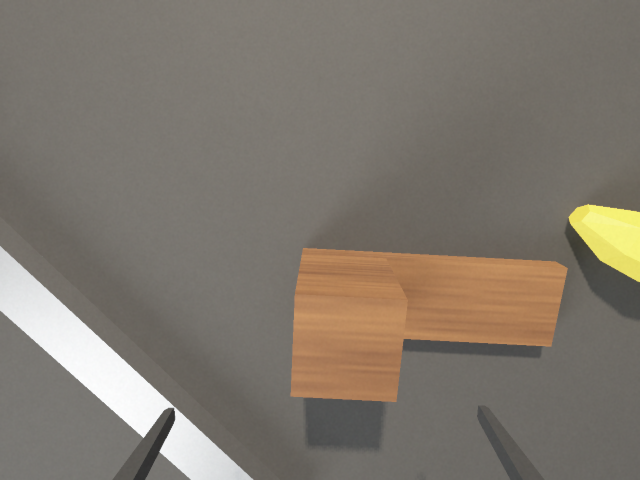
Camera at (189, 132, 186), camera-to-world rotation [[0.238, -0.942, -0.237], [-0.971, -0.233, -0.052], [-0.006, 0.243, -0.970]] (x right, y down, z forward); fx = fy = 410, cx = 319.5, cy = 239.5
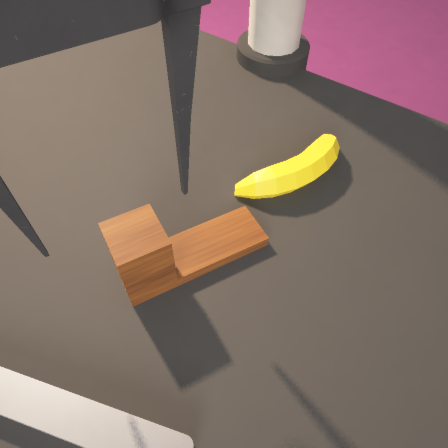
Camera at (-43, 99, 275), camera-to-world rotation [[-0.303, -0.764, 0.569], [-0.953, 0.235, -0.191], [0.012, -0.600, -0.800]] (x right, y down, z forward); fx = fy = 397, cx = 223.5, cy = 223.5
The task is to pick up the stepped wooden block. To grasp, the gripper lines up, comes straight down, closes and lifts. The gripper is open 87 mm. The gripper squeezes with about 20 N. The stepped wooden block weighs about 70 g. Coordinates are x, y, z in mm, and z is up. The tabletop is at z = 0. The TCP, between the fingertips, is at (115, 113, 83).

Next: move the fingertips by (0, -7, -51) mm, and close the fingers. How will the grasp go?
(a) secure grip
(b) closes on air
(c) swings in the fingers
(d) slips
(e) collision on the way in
a
